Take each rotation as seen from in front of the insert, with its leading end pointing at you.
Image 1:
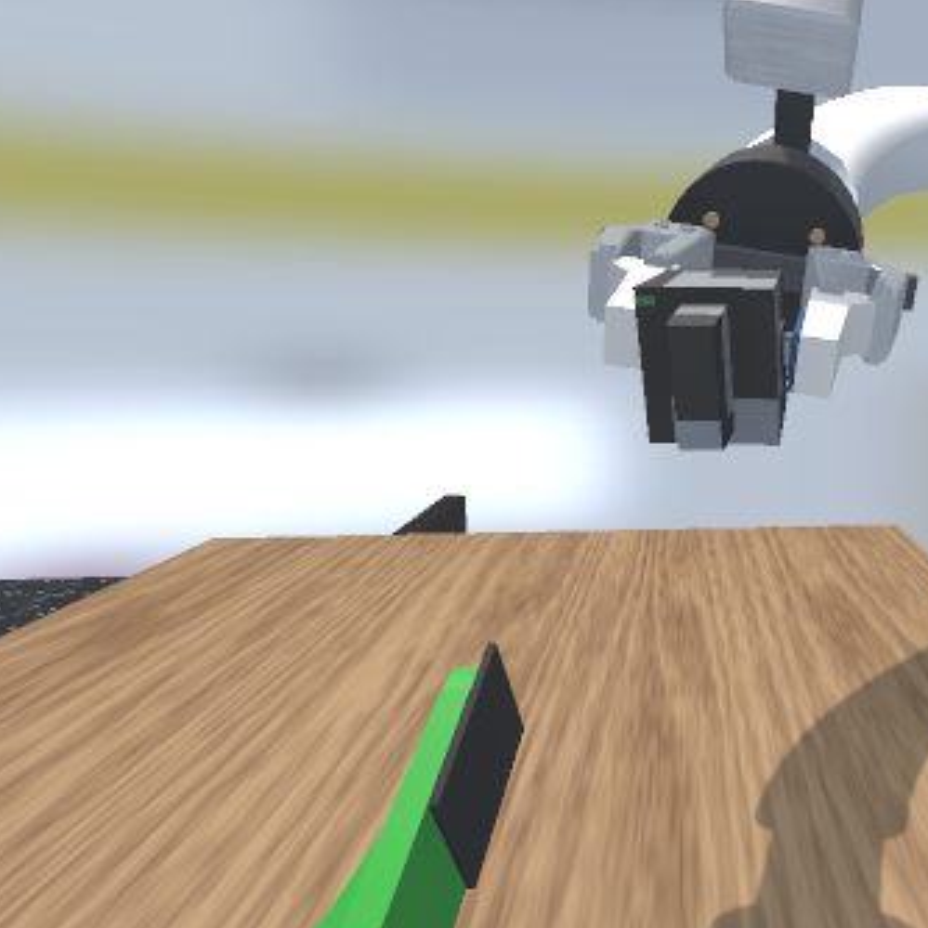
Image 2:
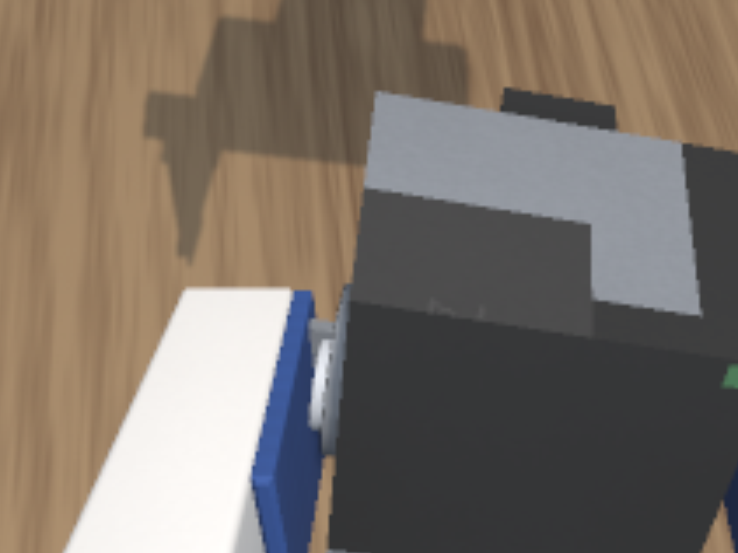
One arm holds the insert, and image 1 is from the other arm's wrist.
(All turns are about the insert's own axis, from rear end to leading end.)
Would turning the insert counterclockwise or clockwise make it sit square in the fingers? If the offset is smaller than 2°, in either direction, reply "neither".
clockwise

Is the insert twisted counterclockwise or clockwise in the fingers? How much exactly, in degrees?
counterclockwise, 9°

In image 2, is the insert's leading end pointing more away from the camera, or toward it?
away

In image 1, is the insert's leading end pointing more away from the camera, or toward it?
toward
